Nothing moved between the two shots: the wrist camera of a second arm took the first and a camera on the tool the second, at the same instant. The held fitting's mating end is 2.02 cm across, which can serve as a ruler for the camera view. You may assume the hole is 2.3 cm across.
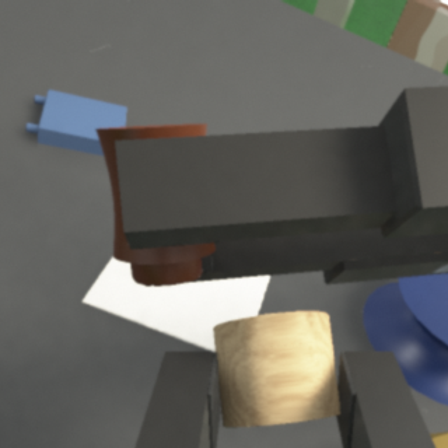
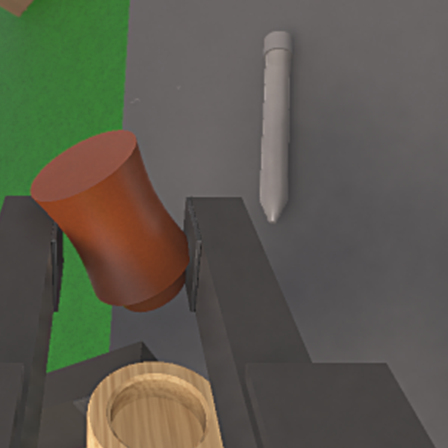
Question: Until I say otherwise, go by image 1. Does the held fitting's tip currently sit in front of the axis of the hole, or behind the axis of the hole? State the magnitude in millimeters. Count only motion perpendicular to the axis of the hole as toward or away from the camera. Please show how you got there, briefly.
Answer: Image 1: tip at [167, 276], hole at [270, 321]
Image 2: tip at [153, 285], hole at [158, 412]
Let g be the gap along the axis, d the offset away from image 1's camera, and s the offset to the right in image 1
s ≈ -28.4 mm
In image 1 it looks 16.0 mm out along the axis: 0.99 g - 0.12 d - 0.01 s = 16.0
In image 2 it looks -3.6 mm across the axis (right is positive): 1.0 d + 0.06 s = -3.6
Solving: g = 15.6 mm, d = -1.9 mm
Answer: 1.9 mm in front
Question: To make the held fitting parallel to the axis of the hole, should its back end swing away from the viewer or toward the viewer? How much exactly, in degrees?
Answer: 27° away
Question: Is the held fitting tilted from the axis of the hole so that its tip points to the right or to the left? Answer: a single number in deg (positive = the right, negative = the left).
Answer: -2
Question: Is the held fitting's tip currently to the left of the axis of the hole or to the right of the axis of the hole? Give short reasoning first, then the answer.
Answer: Tip at [167, 276], hole at [270, 321]
Gap along the axis ≈ 15.6 mm
Pushed straight in, it lands at [172, 330]
Its miss has a component of 98.2 px to the left
Scale that way ≈ 3.46 px/mm
Offset = 98.2 / 3.46 = 28.4 mm
Answer: Left
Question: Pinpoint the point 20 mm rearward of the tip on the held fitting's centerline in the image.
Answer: [160, 206]
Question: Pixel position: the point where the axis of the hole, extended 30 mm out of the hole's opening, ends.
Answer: [259, 221]
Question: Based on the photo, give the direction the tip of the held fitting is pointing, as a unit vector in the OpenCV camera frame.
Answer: [0.04, 0.93, 0.37]
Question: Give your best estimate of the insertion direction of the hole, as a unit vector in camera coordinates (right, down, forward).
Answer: [0.11, 0.99, -0.10]
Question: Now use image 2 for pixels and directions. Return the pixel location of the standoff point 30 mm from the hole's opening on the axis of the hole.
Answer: [165, 313]
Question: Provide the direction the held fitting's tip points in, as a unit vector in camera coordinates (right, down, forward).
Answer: [0.44, 0.79, 0.41]
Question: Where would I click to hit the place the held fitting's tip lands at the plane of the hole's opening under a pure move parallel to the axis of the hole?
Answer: [151, 330]
